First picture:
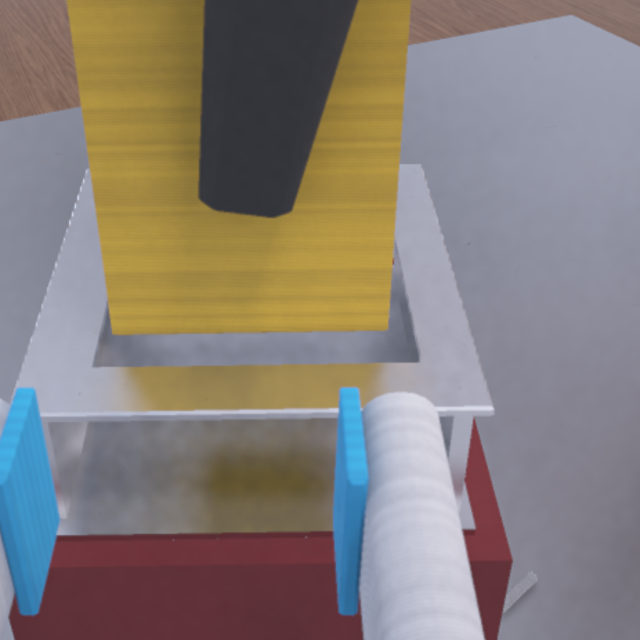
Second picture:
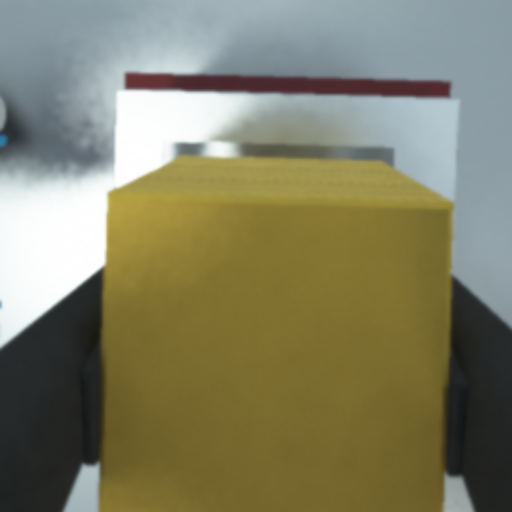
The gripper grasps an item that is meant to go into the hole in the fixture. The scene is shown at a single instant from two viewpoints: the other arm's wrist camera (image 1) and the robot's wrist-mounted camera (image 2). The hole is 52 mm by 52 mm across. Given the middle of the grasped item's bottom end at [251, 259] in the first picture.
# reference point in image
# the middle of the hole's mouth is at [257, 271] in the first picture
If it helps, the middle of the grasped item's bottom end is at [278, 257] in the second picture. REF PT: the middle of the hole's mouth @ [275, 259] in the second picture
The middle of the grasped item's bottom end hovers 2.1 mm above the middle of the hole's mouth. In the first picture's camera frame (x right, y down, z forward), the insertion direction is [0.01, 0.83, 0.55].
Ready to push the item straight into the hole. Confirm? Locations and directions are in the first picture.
Yes. It's lined up and straight, so slide it straight in.
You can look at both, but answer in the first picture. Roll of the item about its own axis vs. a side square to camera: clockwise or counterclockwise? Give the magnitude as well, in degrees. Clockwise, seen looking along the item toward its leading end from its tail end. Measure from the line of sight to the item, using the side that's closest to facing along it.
Clockwise, 2 degrees
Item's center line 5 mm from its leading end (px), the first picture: [251, 235]
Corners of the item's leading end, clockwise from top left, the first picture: [145, 201], [359, 197], [382, 330], [118, 335]
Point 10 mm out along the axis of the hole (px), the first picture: [256, 223]
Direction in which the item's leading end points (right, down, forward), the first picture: [0.01, 0.83, 0.55]
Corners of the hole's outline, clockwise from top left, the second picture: [162, 140], [394, 147], [387, 378], [156, 371]
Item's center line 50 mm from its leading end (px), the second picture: [275, 337]
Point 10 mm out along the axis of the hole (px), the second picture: [274, 271]
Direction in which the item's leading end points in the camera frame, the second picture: [0.01, -0.01, 1.00]
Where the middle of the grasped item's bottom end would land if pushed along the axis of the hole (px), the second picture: [278, 255]
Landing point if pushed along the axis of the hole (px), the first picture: [252, 268]
